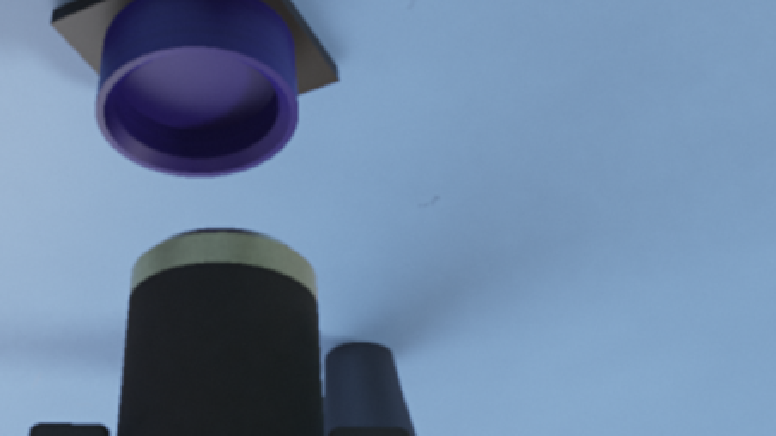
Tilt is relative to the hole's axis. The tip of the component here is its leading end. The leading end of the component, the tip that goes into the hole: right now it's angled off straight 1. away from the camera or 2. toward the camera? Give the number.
2
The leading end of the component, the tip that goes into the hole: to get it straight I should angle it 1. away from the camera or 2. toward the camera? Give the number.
1
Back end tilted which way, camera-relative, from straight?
Away from the camera.
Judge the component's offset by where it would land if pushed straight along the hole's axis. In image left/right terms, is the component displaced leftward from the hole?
No
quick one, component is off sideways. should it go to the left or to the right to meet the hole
to the left
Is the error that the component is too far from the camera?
No
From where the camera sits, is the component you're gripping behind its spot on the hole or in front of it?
In front
